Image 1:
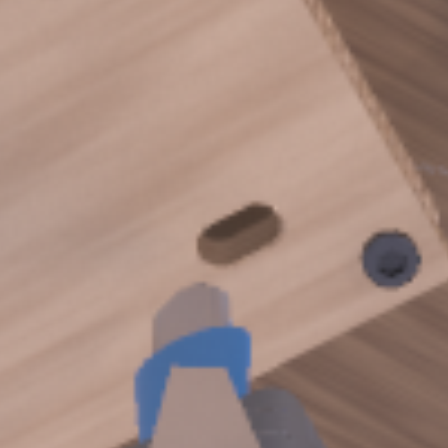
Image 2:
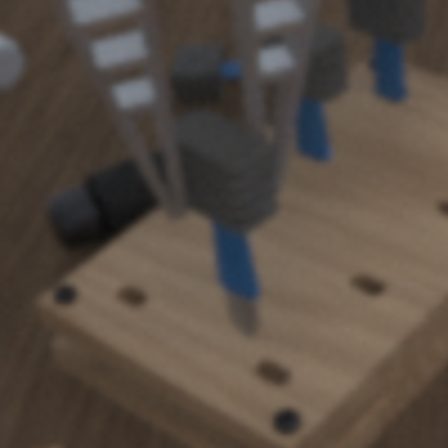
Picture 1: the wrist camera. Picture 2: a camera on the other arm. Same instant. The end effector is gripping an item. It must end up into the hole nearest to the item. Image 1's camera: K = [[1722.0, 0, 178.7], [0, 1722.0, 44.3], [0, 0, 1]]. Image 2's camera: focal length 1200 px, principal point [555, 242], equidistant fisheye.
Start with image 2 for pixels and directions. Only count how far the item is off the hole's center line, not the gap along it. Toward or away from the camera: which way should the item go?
Toward the camera
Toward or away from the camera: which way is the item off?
Away from the camera
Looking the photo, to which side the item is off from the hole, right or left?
Left
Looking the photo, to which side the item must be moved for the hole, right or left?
Right
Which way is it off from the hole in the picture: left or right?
Left
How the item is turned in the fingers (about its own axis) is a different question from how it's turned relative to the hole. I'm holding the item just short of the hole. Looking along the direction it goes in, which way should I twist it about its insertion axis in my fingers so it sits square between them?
Clockwise
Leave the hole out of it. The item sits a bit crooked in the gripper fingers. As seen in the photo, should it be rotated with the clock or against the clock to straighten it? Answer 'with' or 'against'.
with
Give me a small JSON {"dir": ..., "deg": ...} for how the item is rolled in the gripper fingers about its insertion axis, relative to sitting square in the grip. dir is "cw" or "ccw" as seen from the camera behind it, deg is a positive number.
{"dir": "ccw", "deg": 30}
